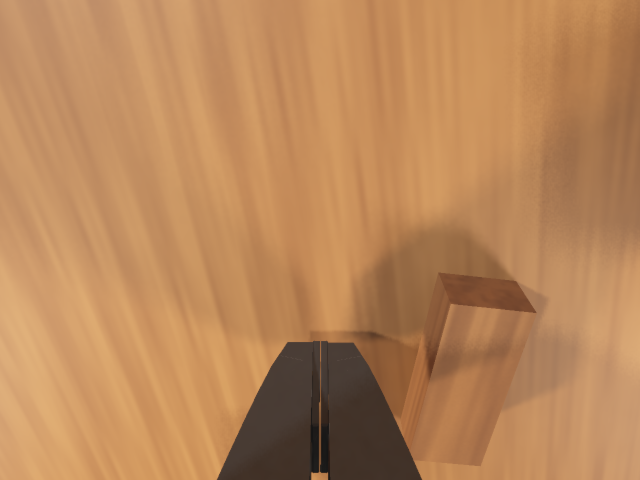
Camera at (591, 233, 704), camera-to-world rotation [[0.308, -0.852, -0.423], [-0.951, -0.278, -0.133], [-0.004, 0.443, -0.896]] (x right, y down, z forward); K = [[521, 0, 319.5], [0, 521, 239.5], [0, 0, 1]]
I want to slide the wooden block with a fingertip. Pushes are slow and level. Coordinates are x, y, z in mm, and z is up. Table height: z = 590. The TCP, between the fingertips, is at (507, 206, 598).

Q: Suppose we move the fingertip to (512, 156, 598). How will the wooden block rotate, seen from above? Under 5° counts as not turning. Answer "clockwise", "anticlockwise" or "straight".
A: anticlockwise

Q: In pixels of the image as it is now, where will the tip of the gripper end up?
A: (503, 396)

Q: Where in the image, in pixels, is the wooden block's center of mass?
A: (460, 373)

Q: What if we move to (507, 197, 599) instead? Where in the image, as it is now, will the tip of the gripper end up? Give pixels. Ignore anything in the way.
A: (353, 375)

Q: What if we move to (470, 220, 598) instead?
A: (231, 449)
